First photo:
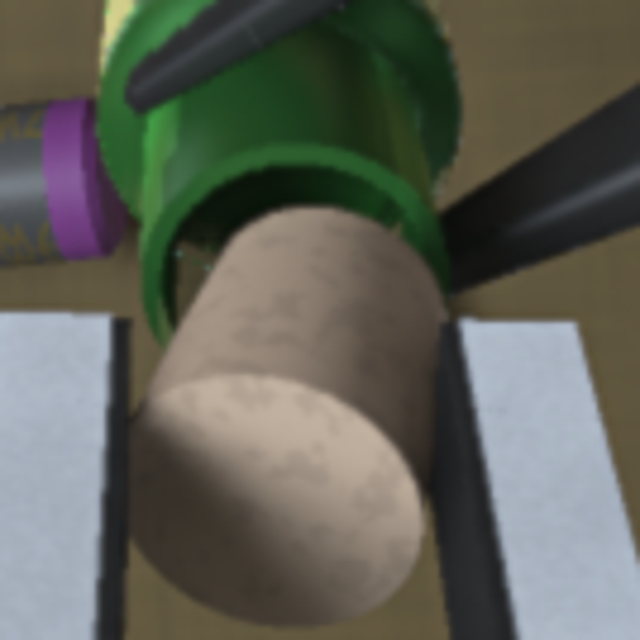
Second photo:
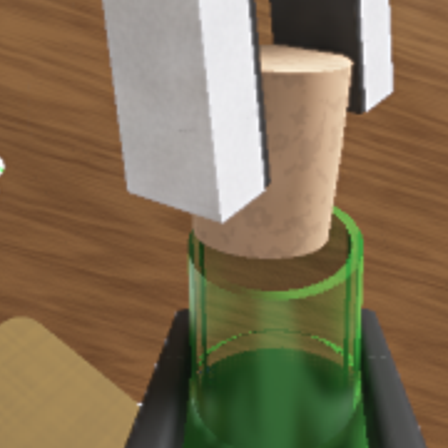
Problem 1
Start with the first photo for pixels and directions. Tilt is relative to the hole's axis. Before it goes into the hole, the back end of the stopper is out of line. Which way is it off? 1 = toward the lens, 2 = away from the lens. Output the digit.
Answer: 2

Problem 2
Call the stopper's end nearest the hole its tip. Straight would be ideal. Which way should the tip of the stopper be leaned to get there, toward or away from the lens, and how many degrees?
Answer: Away from the lens, 3°

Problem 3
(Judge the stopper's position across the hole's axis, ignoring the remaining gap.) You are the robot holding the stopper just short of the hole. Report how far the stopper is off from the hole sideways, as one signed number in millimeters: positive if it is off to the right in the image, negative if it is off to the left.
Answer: +2 mm

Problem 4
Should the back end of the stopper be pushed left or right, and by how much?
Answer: Right, 14°

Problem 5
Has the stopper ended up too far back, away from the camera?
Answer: Yes
